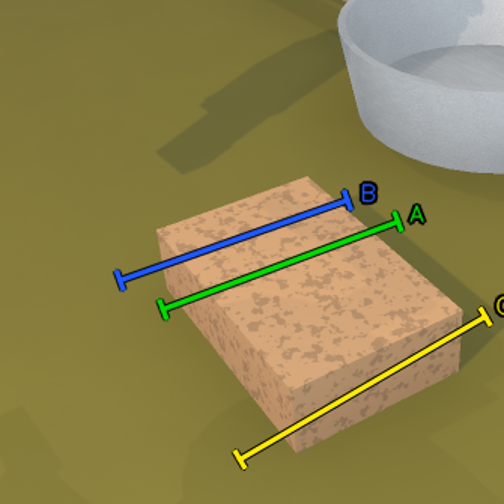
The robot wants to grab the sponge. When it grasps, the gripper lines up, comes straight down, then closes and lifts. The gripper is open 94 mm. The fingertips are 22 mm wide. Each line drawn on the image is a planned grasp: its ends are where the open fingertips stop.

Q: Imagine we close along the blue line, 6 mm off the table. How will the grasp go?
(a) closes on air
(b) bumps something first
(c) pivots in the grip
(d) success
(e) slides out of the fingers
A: d
